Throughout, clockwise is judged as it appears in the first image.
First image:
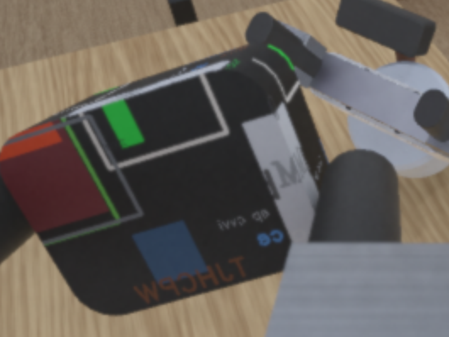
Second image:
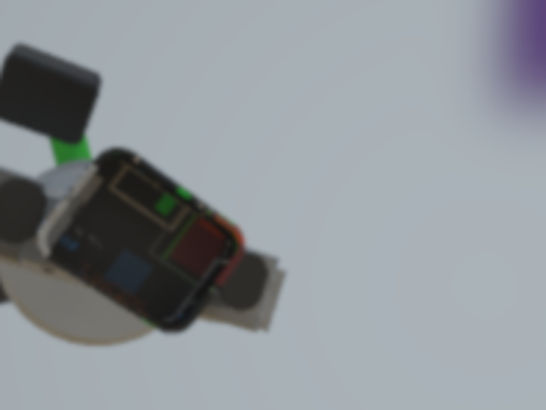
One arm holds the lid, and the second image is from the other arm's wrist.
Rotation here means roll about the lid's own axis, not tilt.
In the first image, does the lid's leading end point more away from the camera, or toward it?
away

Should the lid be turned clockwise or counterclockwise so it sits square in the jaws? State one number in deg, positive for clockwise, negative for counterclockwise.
17.3

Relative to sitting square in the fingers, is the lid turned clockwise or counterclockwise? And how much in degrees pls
17.3° counterclockwise
